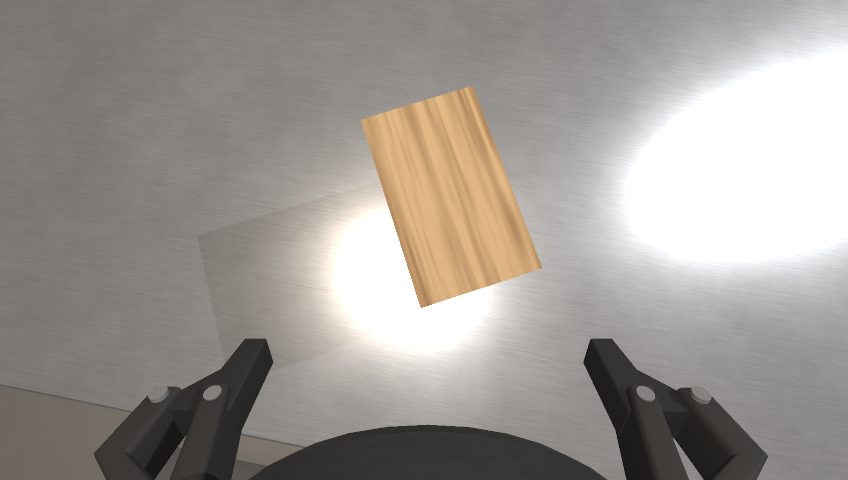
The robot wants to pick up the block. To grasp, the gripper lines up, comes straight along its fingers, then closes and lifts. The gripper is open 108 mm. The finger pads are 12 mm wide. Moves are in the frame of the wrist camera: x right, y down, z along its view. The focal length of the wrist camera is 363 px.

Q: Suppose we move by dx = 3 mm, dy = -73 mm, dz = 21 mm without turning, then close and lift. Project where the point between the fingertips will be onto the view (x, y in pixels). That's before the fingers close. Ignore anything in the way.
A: (434, 150)

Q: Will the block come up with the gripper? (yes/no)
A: no

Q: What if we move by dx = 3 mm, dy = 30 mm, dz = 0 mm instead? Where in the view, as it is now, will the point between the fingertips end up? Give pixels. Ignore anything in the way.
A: (436, 440)

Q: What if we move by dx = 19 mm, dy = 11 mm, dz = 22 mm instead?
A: (473, 363)

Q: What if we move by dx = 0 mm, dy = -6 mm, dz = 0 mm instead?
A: (427, 332)

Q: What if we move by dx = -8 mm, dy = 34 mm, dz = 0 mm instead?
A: (404, 451)

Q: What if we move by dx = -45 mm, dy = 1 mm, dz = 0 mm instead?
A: (296, 353)

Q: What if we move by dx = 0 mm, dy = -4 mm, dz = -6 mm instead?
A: (427, 345)

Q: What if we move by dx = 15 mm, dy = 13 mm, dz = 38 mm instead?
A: (461, 354)
